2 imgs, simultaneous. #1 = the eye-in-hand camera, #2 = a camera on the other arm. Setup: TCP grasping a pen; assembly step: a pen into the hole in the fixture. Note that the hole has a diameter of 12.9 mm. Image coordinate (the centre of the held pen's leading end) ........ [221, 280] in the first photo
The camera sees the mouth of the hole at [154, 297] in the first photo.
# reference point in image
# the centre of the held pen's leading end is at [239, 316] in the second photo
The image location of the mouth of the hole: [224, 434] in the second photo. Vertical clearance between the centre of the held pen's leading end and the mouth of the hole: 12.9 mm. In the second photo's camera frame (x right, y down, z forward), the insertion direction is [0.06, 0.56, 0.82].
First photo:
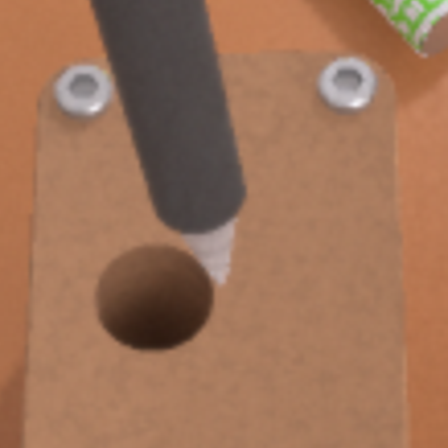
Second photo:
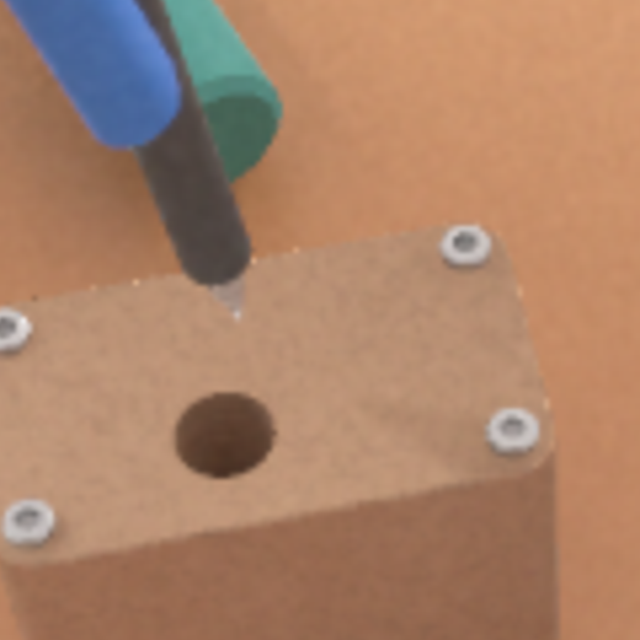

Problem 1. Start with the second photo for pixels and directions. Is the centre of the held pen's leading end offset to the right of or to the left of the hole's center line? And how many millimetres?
4.5 mm right
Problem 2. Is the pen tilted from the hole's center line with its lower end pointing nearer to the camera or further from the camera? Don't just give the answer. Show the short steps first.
Lower end at [239, 316]
30 mm back along its center line: [189, 184]
If it were straight, that would be at [210, 154]
The difference has a component of 23.8 px nearer to the camera
At about 6.85 px/mm, that's 23.8 / 6.85 = 3.5 mm
Its upper end leans asin(3.5 / 30) = 7° that way, so its lower end points further from the camera
So: further
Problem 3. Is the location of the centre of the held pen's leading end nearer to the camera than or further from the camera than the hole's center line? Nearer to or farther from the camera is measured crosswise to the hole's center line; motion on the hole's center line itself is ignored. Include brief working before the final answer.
The second photo: lower end at [239, 316], hole at [224, 434]
The first photo: lower end at [221, 280], hole at [154, 297]
Let g be the gap along the axis, d the offset away from the second photo's camera, and s the offset to the right in the second photo
s ≈ 4.5 mm
In the second photo it looks 13.6 mm out along the axis: 0.58 g + 0.82 d - 0.01 s = 13.6
In the first photo it looks 6.8 mm across the axis (right is positive): 0.99 d - 0.14 s = 6.8
Solving: g = 12.9 mm, d = 7.5 mm
So: further
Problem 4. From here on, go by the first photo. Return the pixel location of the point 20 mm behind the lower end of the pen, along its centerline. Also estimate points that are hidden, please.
[190, 161]
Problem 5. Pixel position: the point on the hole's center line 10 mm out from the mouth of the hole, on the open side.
[148, 254]
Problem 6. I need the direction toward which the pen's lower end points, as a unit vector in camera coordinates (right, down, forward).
[0.20, 0.43, 0.88]
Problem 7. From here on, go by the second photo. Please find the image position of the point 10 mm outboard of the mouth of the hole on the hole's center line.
[215, 387]
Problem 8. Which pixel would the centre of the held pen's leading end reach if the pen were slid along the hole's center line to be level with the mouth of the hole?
[251, 379]
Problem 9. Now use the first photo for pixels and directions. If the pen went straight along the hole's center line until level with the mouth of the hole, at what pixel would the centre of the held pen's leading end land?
[224, 334]
